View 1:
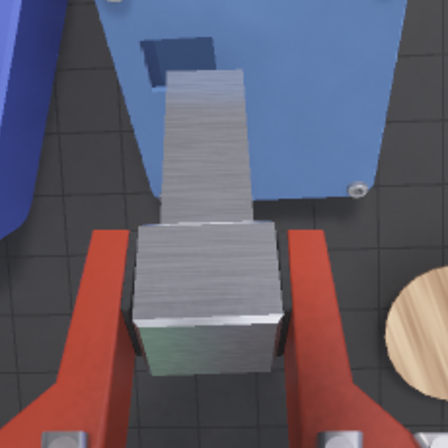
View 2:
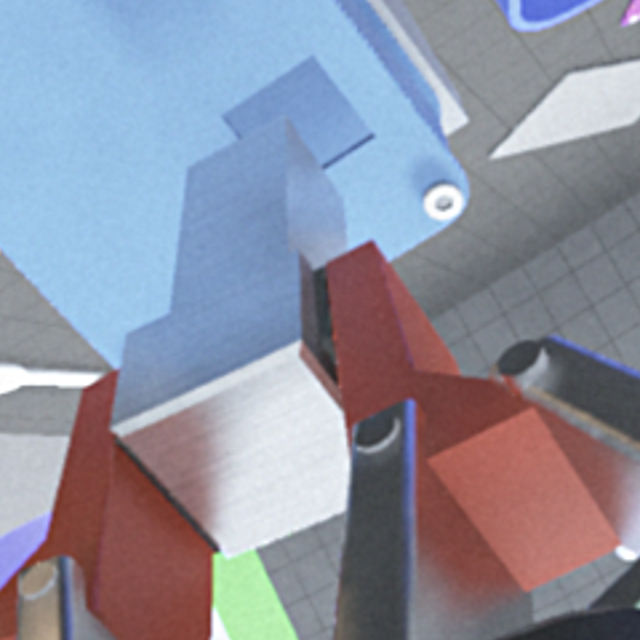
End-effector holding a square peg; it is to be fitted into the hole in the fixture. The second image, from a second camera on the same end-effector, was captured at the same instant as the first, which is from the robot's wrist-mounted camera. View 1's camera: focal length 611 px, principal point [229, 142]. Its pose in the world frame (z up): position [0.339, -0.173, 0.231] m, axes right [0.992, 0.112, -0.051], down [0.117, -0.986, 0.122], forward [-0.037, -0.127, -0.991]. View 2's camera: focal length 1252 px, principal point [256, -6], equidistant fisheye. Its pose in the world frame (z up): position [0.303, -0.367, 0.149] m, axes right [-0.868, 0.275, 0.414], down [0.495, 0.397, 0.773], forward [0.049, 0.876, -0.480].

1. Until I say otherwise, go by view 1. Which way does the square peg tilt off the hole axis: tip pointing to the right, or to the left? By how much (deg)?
left, 2 deg
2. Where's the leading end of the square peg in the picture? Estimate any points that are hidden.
[206, 95]
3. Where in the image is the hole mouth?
[180, 65]
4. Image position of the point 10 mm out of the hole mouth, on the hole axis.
[178, 92]
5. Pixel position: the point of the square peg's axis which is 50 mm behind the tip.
[208, 276]
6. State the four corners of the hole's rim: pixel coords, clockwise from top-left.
[139, 40], [212, 36], [218, 88], [151, 92]
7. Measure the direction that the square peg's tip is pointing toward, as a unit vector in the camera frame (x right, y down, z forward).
[-0.04, -0.77, 0.64]
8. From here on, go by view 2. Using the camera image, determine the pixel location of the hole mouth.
[298, 126]
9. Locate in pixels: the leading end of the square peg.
[266, 182]
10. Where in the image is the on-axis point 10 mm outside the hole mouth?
[301, 154]
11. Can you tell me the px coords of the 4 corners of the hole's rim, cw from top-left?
[220, 115], [312, 54], [375, 136], [285, 194]
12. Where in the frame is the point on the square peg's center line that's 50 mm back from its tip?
[263, 381]
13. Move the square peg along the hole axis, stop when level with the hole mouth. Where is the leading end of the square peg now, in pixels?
[264, 149]
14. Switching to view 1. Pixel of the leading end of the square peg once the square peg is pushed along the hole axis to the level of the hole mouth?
[207, 64]
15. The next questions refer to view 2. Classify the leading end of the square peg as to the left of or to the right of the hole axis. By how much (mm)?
left, 6.0 mm
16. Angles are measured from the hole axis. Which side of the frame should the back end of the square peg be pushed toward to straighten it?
Right
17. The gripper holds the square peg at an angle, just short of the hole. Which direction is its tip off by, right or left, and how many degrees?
Right, 2 degrees
